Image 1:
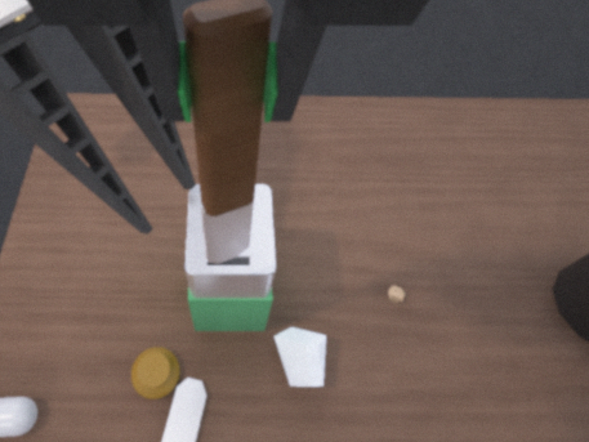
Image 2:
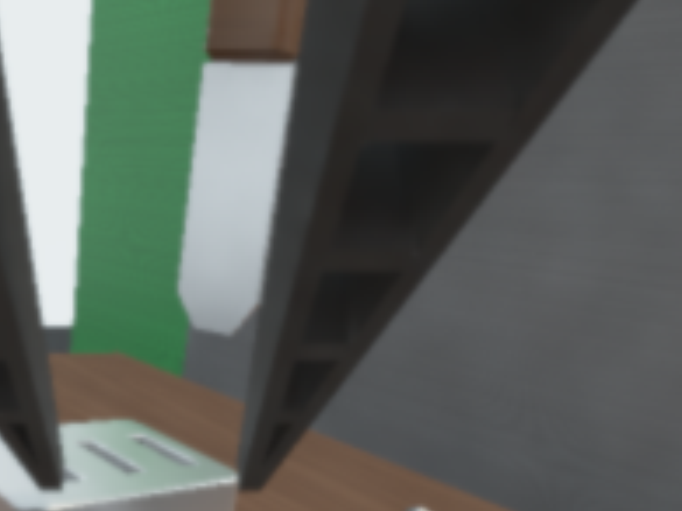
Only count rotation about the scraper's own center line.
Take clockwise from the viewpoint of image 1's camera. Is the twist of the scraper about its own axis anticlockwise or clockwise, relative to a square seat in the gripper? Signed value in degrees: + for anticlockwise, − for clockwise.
+22
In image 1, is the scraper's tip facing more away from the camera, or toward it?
Away
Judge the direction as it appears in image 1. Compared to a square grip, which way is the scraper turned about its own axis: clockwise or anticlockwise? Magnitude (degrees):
22° anticlockwise
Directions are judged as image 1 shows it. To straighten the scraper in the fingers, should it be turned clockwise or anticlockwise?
Clockwise
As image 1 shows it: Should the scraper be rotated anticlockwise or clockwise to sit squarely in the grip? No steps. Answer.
Clockwise
